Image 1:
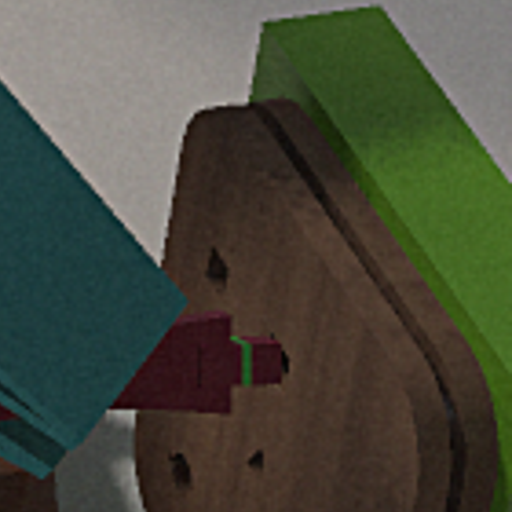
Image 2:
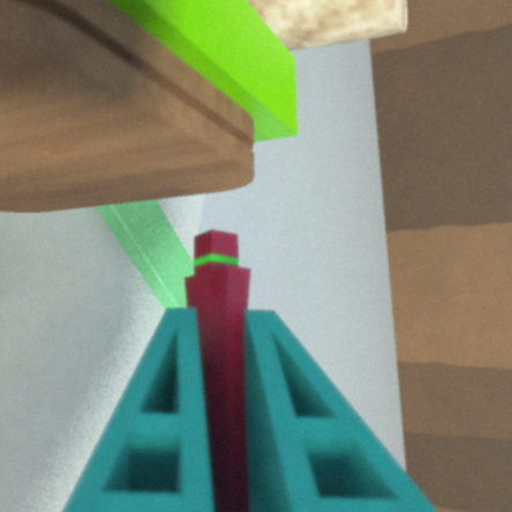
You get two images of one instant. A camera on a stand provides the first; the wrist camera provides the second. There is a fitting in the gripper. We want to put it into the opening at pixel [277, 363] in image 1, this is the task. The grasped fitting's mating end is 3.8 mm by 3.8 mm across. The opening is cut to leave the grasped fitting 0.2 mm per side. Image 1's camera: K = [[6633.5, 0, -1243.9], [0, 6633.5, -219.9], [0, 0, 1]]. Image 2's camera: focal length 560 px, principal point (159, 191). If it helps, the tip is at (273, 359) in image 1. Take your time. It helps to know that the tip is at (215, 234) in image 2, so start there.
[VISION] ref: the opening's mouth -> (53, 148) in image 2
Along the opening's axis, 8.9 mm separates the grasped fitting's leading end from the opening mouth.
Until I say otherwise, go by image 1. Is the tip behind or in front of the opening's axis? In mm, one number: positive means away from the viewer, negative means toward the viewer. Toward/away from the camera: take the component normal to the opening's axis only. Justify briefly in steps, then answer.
Image 1: tip at (273, 359), opening at (277, 363)
Image 2: tip at (215, 234), opening at (53, 148)
Let g be the gap along the axis, d the offset away from image 1's camera, and s the offset downward in image 1
s ≈ -0.4 mm
In image 1 it looks 0.2 mm out along the axis: 0.92 g + 0.4 d = 0.2
In image 2 it looks 20.0 mm across the axis (right is positive): -1.0 d - 0.05 s = 20.0
Solving: g = 8.9 mm, d = -20.0 mm
Answer: -20.0

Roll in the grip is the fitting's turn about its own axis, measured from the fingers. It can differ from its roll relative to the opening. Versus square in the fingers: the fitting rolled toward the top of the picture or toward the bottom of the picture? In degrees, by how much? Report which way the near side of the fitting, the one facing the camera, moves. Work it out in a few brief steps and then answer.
Across its tip, its midline runs from (273, 380) to (273, 339)
Square in the fingers, that would run from (277, 379) to (270, 339)
So it's rolled about 29° toward the bottom of the picture
Answer: Down, 29°

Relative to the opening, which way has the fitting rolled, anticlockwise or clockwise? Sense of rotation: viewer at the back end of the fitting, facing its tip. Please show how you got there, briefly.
Across its tip, its midline runs from (273, 380) to (273, 339)
Matched to the opening, that would run from (269, 375) to (277, 343)
So it's rolled about 29° anticlockwise
Answer: Anticlockwise

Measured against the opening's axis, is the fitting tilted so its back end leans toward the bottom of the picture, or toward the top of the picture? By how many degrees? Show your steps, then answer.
Tip at (273, 359)
10 mm back along its center line: (170, 364)
If it were straight, that would be at (172, 375)
The difference has a component of 10.7 px toward the top of the picture
At about 10.98 px/mm, that's 10.7 / 10.98 = 1.0 mm
Its back end leans asin(1.0 / 10) = 6° that way, so its tip points toward the bottom of the picture
Answer: Up, 6°
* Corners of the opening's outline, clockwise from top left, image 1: (271, 332), (289, 360), (283, 395), (264, 366)
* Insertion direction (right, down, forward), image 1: [0.97, -0.13, 0.20]
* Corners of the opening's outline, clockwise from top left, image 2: (27, 146), (54, 140), (79, 150), (52, 155)
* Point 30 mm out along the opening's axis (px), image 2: (33, 421)
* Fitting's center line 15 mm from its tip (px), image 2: (216, 363)
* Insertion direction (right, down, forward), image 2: [0.03, -0.97, 0.24]
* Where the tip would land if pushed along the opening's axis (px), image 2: (216, 164)
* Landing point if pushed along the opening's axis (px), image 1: (363, 345)
